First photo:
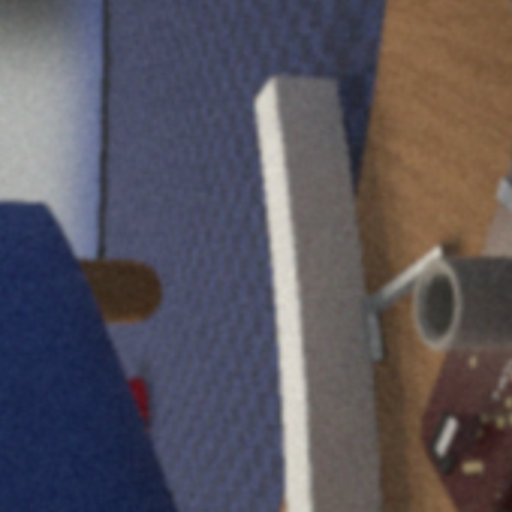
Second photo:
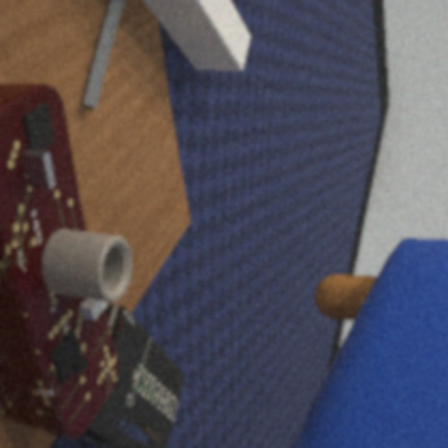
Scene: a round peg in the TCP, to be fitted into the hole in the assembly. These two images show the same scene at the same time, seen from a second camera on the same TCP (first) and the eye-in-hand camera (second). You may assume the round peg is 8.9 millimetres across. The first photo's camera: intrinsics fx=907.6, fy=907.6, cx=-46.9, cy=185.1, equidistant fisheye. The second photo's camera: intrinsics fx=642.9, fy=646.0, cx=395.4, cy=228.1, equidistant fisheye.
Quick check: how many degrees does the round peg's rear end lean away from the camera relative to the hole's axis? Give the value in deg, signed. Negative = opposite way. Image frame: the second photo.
+2

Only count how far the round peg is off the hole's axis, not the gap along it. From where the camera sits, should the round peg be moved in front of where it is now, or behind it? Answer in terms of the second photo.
in front

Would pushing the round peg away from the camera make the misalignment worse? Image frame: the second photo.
Yes
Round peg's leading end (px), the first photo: (161,292)
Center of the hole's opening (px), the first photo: (435,303)
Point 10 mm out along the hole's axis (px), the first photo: (380,304)
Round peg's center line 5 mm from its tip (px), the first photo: (126,291)
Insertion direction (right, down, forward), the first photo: [1.00, 0.03, 0.02]
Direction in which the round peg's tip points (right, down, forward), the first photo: [1.00, 0.04, -0.06]
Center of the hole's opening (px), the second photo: (116,269)
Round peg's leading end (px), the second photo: (315,296)
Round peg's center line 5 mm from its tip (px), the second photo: (340,297)
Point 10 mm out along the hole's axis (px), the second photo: (157,275)
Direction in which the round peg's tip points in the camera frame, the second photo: [-1.00, -0.04, 0.06]
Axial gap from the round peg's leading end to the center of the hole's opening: 44.1 mm
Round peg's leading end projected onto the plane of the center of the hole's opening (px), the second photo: (121,269)
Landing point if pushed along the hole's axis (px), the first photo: (433,292)

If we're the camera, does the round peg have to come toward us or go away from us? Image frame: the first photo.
toward us

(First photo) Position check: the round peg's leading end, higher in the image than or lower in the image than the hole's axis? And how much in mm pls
1.7 mm higher

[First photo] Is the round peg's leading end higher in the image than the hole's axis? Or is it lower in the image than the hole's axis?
Higher
